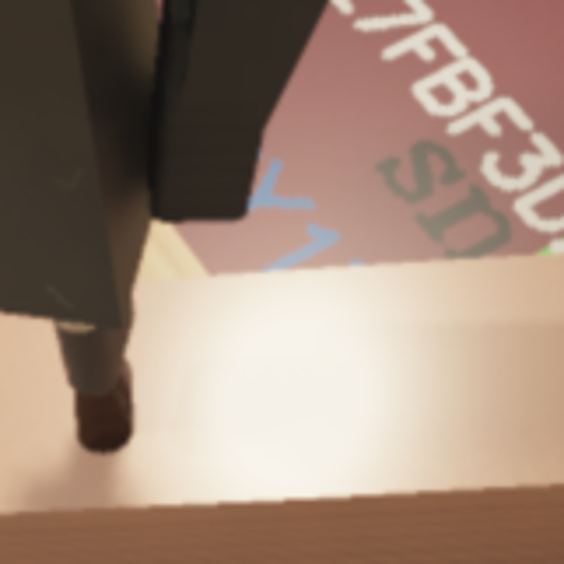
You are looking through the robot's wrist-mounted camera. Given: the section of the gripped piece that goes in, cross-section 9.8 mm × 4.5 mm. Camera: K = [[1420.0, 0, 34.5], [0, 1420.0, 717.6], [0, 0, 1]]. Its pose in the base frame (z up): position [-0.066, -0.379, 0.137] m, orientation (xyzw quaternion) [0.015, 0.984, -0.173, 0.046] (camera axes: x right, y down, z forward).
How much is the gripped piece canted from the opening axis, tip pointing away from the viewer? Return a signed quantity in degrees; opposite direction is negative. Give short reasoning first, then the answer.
Tip at [101, 347]
30 mm back along its center line: [49, 72]
If it were straight, that would be at [76, 68]
The difference has a component of 0.3 px away from the viewer
At about 12.41 px/mm, that's 0.3 / 12.41 = 0.0 mm
Its tail end leans asin(0.0 / 30) = 0° that way
Answer: 0
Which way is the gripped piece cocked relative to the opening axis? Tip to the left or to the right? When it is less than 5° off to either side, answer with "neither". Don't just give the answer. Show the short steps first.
Tip at [101, 347]
30 mm back along its center line: [49, 72]
If it were straight, that would be at [76, 68]
The difference has a component of 27.4 px to the left
At about 15.93 px/mm, that's 27.4 / 15.93 = 1.7 mm
Its tail end leans asin(1.7 / 30) = 3° that way, so its tip points to the right
Answer: neither
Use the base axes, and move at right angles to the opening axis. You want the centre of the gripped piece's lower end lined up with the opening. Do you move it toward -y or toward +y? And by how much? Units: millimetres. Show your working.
Move to the right ≈ -0.2 mm, along [-1.00, -0.05, 0.00]
Move away from the viewer ≈ 0.3 mm, along [0.05, -1.00, 0.00]
y: -0.2 × -0.05 + 0.3 × -1.0 = -0.3 mm
Answer: -y, 0.3 mm
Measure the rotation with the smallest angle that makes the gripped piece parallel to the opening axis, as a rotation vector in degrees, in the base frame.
[0, -3, 0]
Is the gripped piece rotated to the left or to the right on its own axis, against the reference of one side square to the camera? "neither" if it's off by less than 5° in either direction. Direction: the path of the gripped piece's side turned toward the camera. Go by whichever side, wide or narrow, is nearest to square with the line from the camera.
left
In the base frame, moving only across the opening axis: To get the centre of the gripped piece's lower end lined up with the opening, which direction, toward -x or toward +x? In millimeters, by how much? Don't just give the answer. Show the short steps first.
Move to the right ≈ -0.2 mm, along [-1.00, -0.05, 0.00]
Move away from the viewer ≈ 0.3 mm, along [0.05, -1.00, 0.00]
x: -0.2 × -1.0 + 0.3 × 0.05 = 0.2 mm
Answer: +x, 0.2 mm
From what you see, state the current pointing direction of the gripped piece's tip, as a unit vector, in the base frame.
[-0.06, 0.00, -1.00]
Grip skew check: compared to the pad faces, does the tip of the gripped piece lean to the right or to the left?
right
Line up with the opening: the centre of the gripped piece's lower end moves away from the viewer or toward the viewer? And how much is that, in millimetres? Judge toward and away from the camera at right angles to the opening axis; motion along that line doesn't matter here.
away, 0.3 mm
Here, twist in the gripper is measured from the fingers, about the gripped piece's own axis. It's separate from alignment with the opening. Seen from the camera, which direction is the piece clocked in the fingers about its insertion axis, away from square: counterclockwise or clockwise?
clockwise
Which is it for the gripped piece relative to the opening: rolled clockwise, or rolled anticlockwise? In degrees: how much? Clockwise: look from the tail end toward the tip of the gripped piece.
clockwise, 15°
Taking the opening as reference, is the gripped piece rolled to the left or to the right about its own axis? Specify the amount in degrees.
left, 15°
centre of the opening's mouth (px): [103, 401]
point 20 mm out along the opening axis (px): [90, 256]
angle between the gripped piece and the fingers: 9°
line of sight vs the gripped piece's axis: 35°
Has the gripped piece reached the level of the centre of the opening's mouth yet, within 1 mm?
no
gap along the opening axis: 8.7 mm
